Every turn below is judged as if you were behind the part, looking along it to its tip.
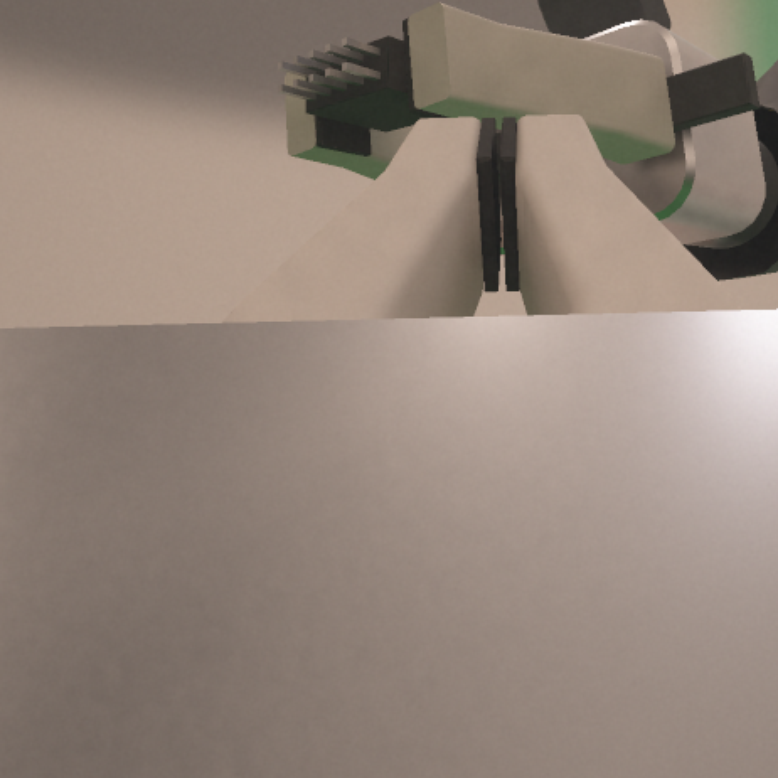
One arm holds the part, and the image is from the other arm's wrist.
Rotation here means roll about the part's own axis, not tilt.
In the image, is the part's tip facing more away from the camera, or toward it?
toward
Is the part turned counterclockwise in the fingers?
yes
